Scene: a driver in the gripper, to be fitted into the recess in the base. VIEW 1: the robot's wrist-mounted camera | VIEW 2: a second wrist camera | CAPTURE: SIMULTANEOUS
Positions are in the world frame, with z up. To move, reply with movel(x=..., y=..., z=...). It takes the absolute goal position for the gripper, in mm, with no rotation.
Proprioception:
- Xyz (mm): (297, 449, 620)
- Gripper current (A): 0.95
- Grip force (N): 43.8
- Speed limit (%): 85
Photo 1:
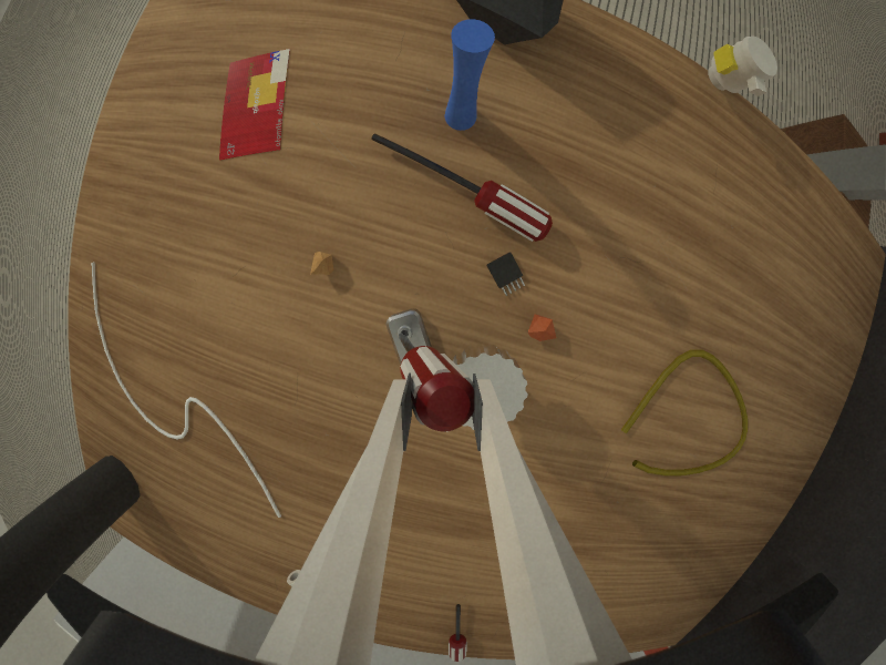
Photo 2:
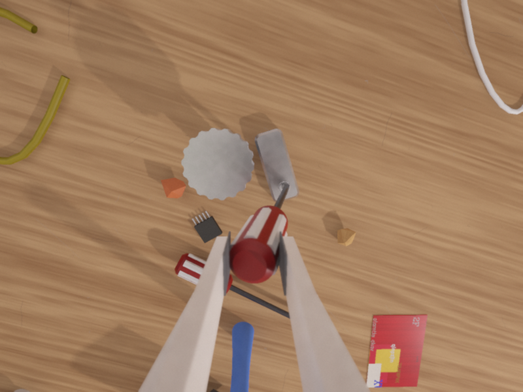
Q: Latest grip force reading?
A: 43.8 N
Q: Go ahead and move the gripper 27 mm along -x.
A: movel(x=270, y=449, z=620)
